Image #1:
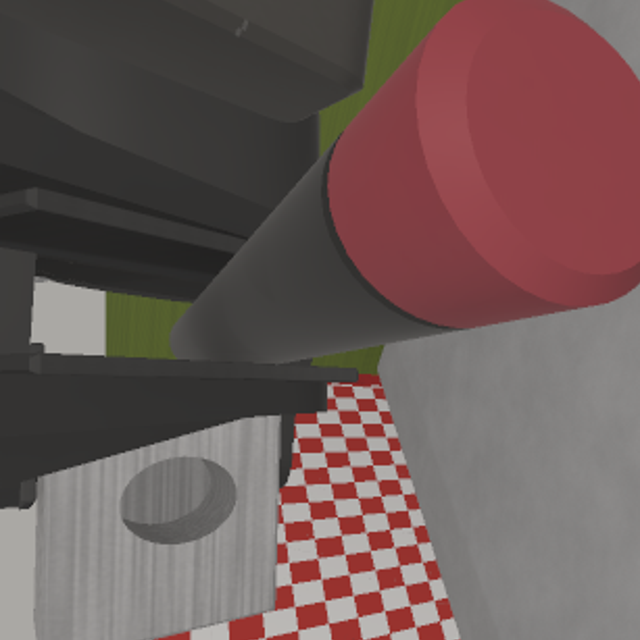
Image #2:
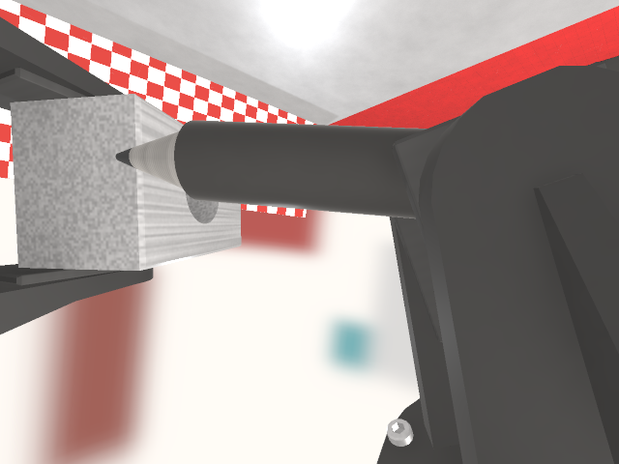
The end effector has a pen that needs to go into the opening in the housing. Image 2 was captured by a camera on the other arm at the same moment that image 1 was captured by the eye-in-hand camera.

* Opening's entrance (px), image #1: (181, 500)
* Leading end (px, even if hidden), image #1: (204, 347)
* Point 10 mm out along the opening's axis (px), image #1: (194, 509)
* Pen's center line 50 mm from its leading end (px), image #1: (257, 319)
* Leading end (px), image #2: (118, 157)
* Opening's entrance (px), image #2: (204, 193)
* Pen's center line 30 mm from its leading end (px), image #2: (326, 169)
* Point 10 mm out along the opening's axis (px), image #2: (241, 192)
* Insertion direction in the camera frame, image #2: [-0.99, 0.00, 0.12]
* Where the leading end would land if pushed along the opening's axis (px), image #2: (102, 157)
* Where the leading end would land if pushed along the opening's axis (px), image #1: (200, 347)

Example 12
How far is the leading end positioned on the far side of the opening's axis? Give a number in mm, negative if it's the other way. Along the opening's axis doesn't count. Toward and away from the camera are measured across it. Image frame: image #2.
-26.5

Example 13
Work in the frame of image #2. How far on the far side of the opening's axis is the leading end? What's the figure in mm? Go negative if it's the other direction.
-26.5

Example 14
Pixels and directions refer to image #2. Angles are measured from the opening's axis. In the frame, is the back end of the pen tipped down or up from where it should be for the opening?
down

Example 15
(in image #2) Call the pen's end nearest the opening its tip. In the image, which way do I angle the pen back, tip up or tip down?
Tip down

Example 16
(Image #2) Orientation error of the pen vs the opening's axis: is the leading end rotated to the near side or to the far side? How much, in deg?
Far side, 2°

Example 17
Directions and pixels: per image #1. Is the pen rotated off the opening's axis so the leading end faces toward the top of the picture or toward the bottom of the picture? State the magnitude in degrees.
Down, 2°

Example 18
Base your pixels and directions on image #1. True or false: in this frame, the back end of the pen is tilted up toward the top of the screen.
True
